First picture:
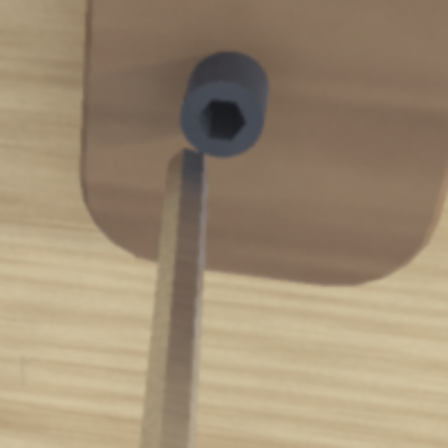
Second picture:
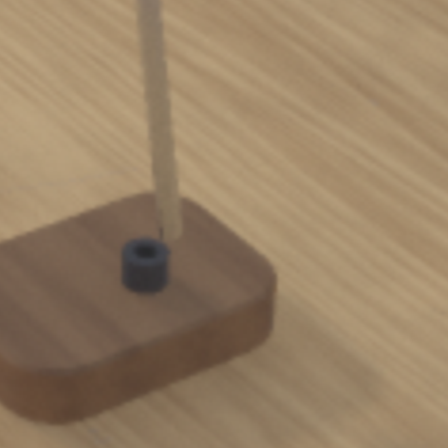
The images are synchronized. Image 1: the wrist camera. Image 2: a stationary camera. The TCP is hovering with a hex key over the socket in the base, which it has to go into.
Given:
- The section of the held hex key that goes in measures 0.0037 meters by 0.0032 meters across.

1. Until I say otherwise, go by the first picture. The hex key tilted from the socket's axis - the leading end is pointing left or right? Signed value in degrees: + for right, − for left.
-4
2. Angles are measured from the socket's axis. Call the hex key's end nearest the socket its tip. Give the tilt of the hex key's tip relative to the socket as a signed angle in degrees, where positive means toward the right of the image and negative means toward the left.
-4°
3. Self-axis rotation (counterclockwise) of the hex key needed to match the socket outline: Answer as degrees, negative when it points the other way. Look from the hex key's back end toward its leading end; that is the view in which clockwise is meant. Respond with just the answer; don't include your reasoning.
12
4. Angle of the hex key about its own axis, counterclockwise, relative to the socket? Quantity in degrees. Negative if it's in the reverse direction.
-12
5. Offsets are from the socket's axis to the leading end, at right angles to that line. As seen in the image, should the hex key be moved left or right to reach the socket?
Right
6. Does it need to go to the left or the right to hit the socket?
right
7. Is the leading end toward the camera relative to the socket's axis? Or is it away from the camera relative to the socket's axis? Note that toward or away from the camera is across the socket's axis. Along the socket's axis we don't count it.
Away
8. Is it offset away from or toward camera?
Away
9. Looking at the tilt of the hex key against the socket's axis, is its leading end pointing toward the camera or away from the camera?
Away
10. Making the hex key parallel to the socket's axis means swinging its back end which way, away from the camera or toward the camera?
Away
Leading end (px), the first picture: (188, 165)
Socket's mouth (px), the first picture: (221, 120)
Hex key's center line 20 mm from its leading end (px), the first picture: (179, 284)
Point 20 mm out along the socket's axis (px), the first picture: (193, 252)
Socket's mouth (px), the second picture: (146, 251)
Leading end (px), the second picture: (170, 235)
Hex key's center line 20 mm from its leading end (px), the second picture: (159, 123)
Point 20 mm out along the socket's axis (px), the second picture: (151, 140)
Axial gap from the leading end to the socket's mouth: 3.2 mm
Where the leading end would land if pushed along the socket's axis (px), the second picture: (170, 252)
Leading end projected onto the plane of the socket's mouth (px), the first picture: (193, 146)
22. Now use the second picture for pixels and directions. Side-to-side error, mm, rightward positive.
3.6 mm
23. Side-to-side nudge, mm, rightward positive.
-3.6 mm
